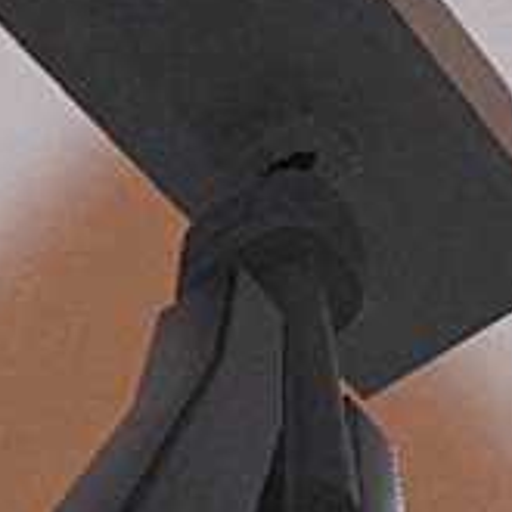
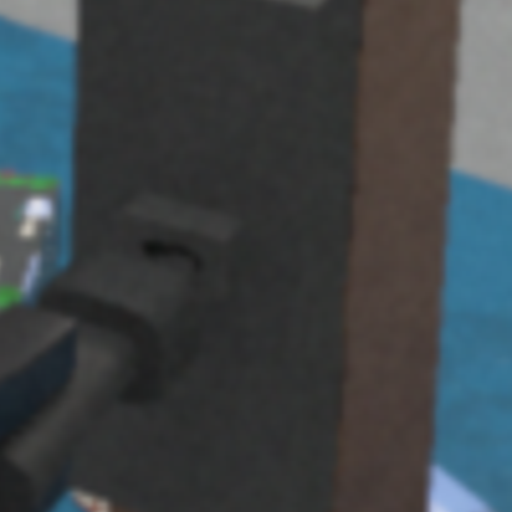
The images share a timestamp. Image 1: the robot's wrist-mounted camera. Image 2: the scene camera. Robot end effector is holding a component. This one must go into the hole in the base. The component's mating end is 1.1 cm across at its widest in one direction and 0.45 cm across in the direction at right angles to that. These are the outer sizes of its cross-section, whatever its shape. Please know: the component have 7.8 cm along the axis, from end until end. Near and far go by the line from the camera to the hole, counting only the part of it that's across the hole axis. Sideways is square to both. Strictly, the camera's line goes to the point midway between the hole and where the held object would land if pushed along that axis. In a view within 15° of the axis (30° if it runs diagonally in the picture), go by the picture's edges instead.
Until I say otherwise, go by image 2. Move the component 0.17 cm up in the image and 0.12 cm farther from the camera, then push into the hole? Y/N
No. Twist the component 3° counterclockwise, as seen from its back end. Then make that move, and push it straight in.

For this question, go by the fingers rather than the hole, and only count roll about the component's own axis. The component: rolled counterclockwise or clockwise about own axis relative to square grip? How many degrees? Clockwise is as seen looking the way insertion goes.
0°
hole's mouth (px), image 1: [286, 174]
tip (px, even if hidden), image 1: [275, 181]
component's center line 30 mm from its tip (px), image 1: [272, 289]
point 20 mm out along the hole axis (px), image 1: [289, 246]
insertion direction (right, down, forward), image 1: [-0.01, -0.56, 0.83]
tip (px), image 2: [181, 260]
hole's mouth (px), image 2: [170, 256]
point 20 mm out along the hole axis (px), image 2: [120, 303]
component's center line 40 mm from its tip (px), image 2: [79, 366]
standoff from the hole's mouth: 0.02 cm
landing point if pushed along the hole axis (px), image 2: [182, 260]
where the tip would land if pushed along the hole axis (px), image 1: [275, 181]
